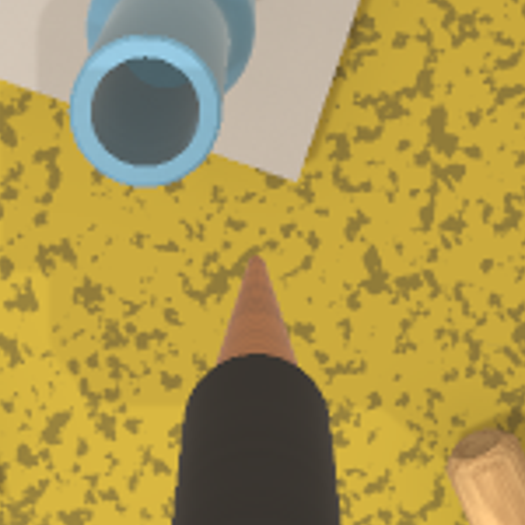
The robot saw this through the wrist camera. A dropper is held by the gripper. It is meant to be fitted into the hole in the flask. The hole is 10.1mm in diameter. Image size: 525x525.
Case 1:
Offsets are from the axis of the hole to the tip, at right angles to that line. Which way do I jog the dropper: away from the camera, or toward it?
toward

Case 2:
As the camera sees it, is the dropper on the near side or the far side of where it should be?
the far side

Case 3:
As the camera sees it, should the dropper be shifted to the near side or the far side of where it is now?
the near side

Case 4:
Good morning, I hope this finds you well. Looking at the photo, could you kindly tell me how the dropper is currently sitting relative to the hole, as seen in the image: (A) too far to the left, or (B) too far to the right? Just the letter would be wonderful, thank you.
B

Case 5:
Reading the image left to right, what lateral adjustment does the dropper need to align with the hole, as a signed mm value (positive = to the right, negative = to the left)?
-11.8 mm

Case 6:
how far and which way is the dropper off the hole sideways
11.8 mm right
